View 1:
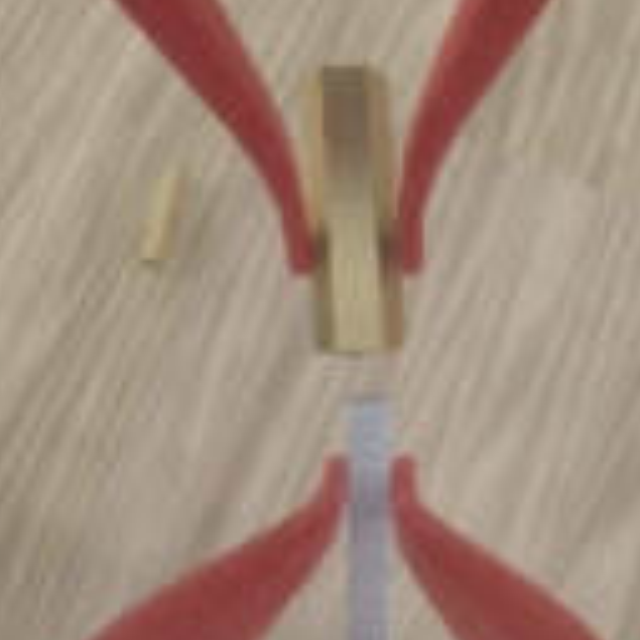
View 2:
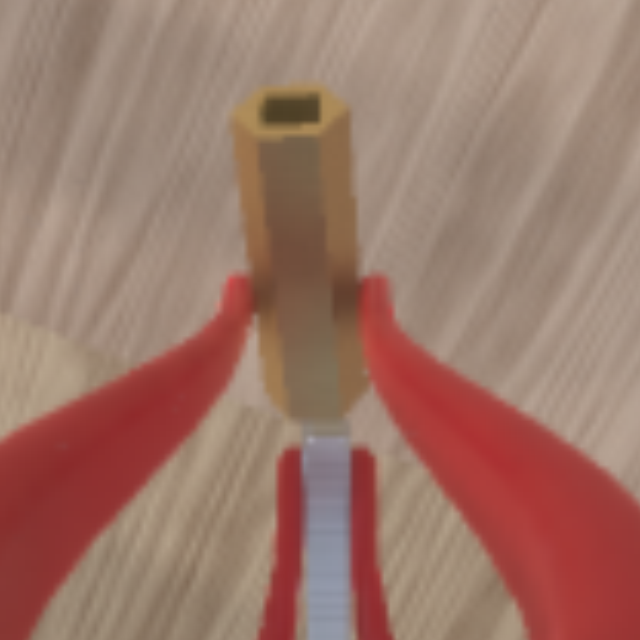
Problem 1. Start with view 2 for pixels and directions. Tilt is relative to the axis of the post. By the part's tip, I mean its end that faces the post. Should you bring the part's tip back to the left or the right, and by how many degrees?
The left, 3.7°
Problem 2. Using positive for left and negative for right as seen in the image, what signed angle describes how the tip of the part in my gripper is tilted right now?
-3.7°
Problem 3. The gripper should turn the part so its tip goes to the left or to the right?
So the tip goes to the left.
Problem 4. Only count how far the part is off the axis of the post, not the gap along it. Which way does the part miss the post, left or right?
left
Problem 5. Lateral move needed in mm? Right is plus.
1.2 mm
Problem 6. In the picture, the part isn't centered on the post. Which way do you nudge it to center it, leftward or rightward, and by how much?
Rightward, 1.2 mm
